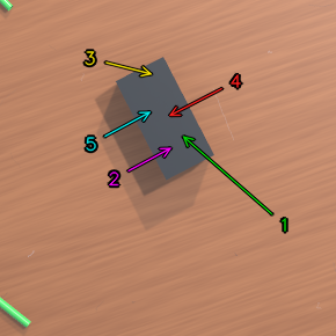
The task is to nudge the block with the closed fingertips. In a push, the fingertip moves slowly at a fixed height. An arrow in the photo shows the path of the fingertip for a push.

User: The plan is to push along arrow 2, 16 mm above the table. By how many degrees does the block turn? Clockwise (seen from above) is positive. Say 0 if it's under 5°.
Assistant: -22
